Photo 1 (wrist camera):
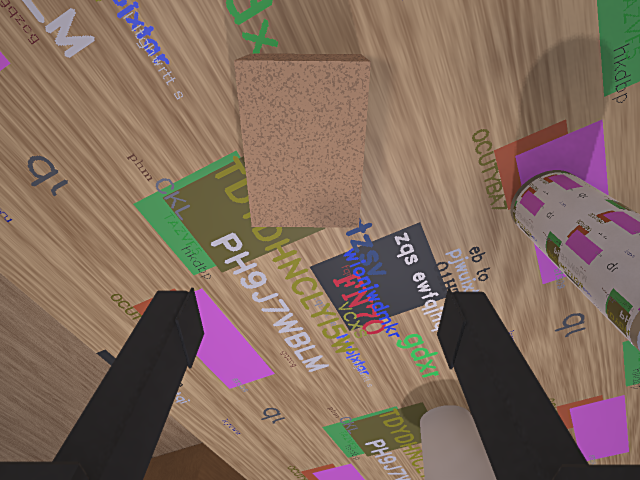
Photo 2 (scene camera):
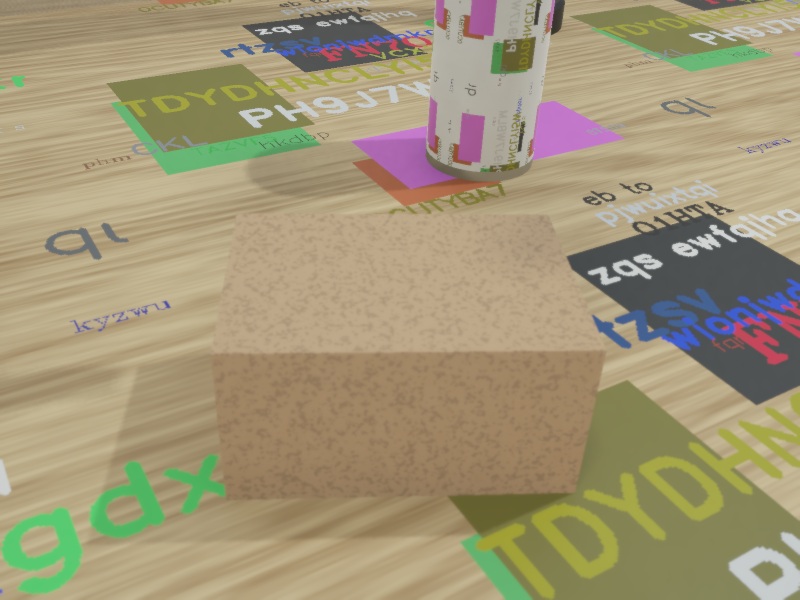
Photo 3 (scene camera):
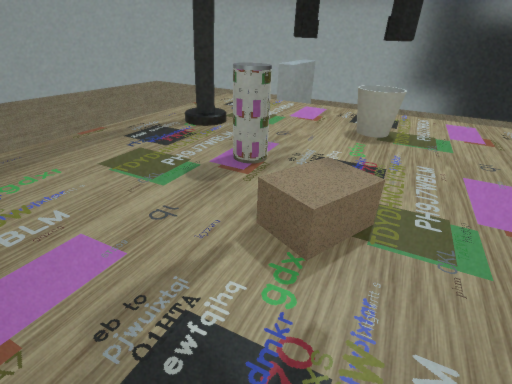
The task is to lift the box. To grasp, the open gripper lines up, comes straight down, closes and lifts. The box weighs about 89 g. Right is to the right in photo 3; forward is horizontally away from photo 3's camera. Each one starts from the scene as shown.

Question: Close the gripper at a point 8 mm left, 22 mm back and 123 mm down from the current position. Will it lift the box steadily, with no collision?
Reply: Yes

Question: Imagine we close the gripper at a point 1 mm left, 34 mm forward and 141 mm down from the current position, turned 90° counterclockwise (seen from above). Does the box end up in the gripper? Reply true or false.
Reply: false

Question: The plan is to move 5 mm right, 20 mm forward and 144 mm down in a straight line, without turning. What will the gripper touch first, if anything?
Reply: The box

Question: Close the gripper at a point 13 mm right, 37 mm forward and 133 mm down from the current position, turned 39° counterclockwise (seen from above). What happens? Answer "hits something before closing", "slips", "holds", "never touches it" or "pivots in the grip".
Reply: slips

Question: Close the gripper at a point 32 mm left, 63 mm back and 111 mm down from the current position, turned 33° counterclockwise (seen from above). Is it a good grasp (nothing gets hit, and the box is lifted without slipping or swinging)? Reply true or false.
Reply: false

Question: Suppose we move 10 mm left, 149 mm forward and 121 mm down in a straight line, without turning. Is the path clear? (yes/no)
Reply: no
